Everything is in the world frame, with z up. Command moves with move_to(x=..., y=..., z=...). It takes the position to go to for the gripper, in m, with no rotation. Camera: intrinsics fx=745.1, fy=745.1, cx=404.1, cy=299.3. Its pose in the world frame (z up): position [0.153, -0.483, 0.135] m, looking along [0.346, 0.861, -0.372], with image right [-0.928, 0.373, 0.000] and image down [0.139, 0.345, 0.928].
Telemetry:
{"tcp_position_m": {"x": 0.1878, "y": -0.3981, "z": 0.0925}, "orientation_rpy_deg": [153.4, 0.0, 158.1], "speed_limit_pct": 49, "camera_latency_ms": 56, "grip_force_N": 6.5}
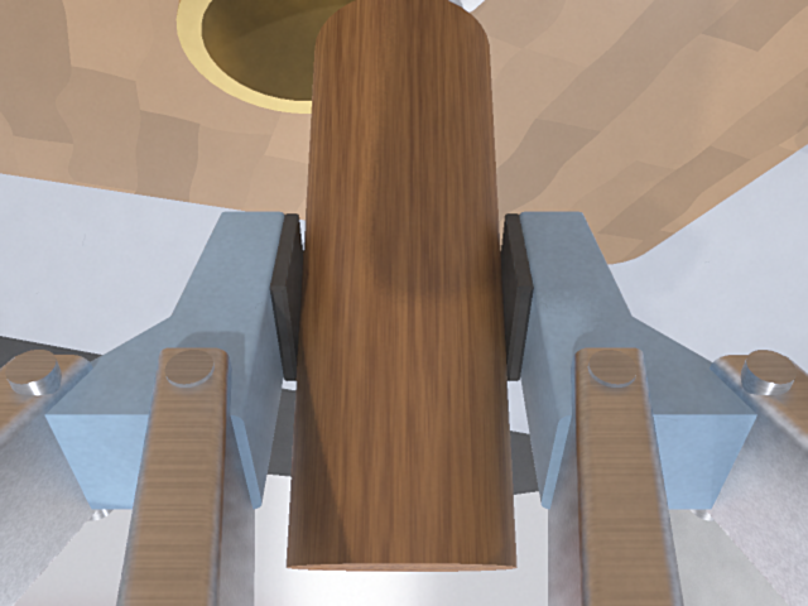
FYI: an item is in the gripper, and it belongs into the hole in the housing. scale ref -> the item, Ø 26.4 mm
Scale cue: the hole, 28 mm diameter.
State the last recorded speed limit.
49%
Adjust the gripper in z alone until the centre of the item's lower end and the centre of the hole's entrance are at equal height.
move_to(x=0.1878, y=-0.3981, z=0.0898)
